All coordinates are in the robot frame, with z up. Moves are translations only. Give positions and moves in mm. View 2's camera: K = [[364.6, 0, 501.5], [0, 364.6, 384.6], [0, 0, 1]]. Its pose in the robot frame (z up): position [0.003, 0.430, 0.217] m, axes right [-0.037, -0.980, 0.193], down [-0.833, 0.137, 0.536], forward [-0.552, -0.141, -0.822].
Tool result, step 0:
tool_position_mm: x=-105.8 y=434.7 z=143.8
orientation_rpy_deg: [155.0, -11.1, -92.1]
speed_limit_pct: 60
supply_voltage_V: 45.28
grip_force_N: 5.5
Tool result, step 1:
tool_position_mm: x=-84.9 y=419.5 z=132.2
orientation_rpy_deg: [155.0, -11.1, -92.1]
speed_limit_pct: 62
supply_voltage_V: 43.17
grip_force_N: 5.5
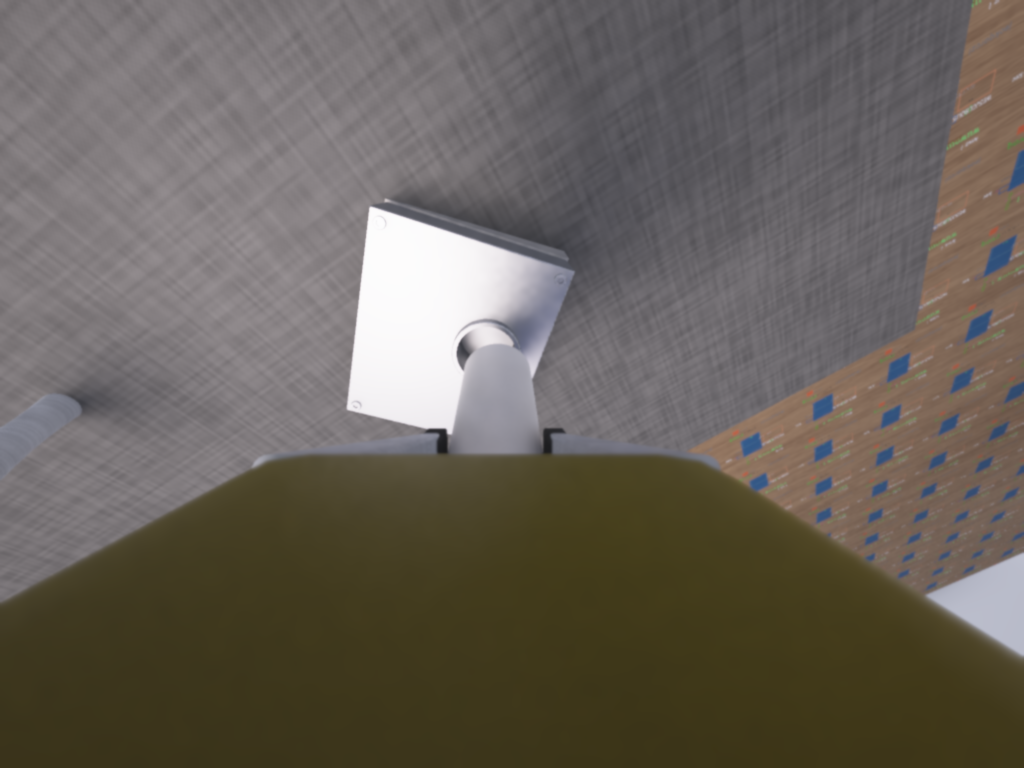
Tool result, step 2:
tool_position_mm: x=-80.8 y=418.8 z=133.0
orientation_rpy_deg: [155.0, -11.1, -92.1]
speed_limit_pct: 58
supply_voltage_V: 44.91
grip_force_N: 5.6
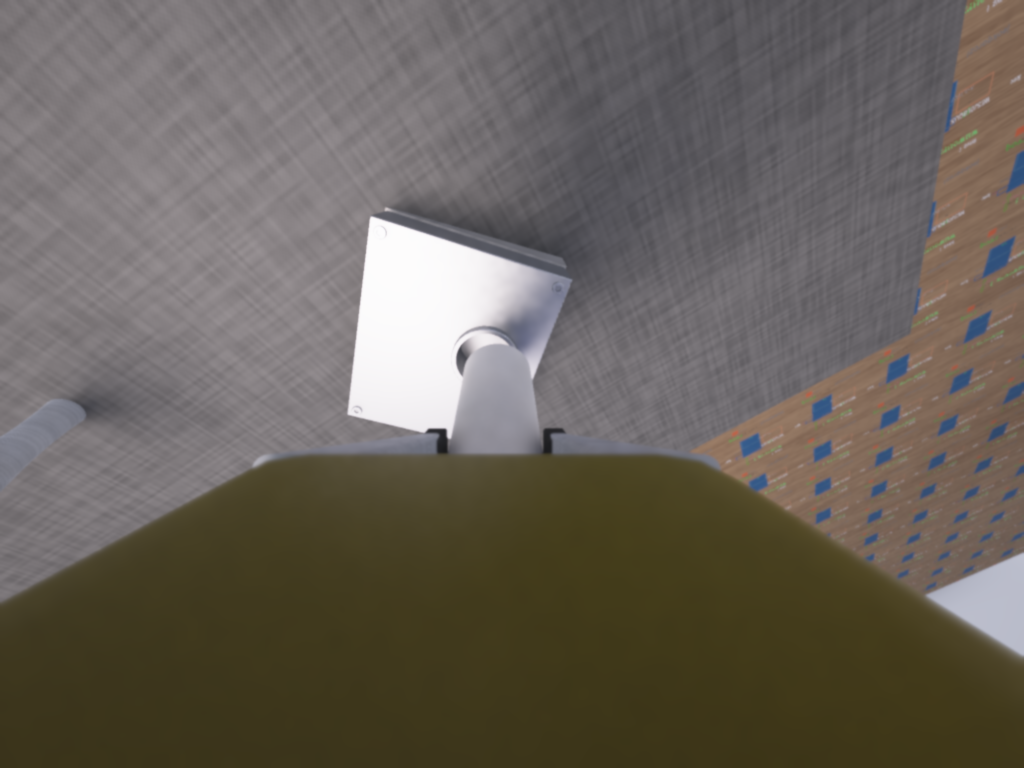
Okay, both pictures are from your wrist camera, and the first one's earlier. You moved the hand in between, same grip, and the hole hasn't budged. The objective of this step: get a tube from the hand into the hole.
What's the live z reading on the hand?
133.0 mm
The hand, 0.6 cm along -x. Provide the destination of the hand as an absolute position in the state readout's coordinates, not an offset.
x=-86.8 y=418.8 z=133.0
